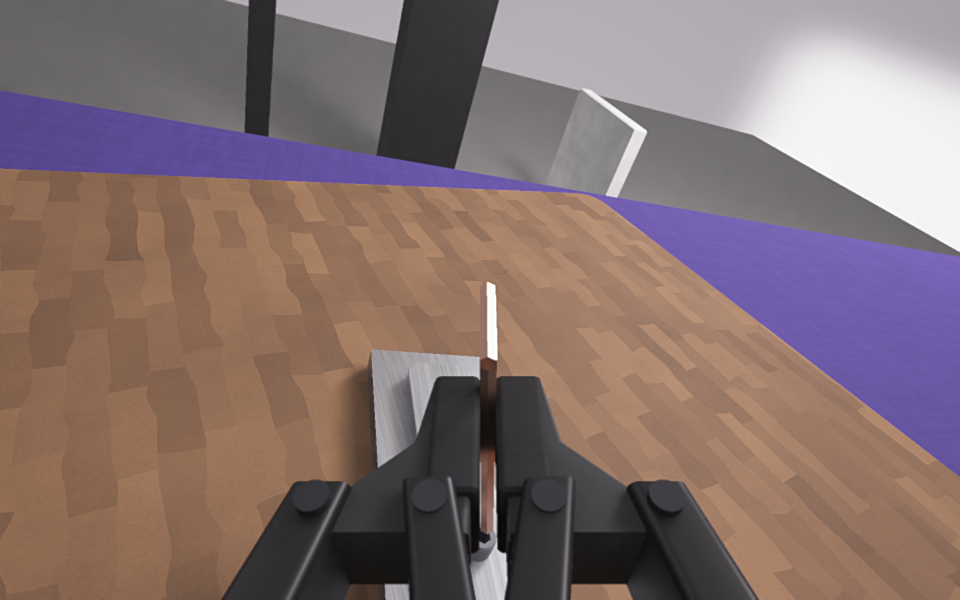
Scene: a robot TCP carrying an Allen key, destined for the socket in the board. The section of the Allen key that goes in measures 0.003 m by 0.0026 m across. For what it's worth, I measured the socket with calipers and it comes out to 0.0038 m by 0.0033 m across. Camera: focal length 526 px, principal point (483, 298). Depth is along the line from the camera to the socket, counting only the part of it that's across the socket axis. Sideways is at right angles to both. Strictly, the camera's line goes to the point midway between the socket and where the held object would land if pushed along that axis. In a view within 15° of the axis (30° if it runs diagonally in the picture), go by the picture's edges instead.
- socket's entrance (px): (482, 535)
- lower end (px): (486, 527)
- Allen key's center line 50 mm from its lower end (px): (488, 354)
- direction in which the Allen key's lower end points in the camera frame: [0.00, 0.79, 0.61]
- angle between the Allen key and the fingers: 90.0°
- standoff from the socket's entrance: 2.8 mm
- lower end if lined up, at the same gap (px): (486, 528)
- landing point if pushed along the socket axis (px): (483, 535)
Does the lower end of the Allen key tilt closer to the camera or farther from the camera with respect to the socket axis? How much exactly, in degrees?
farther, 10.0°
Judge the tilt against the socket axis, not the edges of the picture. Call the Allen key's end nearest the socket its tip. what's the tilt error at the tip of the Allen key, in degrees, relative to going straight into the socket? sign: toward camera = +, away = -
-10.0°
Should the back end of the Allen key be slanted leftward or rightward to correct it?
It should be slanted rightward.
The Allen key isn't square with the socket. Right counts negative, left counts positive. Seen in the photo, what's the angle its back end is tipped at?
13.0°
